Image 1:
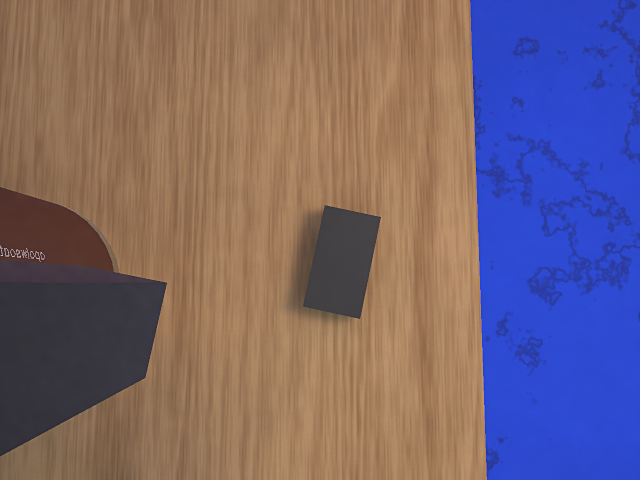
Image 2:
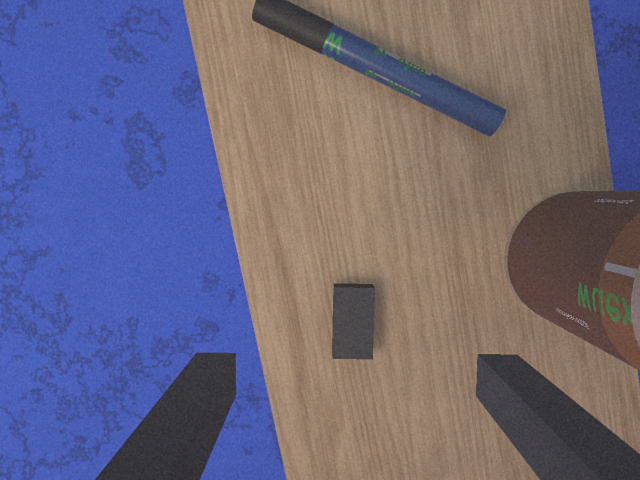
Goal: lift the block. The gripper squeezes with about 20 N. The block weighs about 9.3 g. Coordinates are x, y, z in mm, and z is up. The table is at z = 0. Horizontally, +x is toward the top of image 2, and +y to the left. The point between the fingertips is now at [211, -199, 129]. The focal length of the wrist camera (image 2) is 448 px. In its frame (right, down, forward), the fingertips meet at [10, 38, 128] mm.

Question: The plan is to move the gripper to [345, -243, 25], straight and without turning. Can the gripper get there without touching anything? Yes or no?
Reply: Yes
